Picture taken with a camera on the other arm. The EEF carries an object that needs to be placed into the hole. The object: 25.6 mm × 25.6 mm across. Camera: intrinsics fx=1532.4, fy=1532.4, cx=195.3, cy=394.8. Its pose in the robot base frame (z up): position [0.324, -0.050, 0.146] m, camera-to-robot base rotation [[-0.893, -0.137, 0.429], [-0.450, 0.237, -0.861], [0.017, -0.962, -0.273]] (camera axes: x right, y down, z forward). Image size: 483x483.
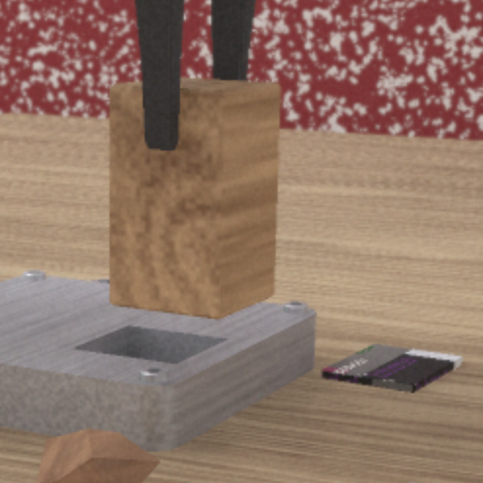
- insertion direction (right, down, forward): [-0.02, 0.96, 0.27]
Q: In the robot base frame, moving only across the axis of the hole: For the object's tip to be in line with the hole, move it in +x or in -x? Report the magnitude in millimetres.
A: 16.9 mm +x
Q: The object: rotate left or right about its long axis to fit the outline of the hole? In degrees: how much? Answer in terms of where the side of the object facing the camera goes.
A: 1 degree right
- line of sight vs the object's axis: 78 degrees
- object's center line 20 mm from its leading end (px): x=194, y=206
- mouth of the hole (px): x=151, y=343
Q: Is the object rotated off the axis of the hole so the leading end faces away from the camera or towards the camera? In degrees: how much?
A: 0 degrees
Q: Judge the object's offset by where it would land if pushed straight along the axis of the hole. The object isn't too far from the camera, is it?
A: No, it isn't.
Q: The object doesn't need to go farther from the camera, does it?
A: Yes, it does.
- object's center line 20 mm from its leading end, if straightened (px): x=194, y=206
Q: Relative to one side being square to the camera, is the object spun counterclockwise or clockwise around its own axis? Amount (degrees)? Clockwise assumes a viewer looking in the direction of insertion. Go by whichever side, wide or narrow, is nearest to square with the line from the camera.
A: 28 degrees clockwise
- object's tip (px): x=193, y=301
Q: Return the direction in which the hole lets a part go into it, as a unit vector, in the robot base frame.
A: [0.00, 0.00, -1.00]
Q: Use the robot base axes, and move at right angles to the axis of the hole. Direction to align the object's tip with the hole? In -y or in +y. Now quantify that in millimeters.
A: 12.9 mm -y
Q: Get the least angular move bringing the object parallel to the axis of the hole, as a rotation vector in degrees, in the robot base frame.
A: [0, 0, 0]
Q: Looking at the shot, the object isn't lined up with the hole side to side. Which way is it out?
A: Right
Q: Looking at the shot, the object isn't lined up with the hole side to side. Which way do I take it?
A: Left
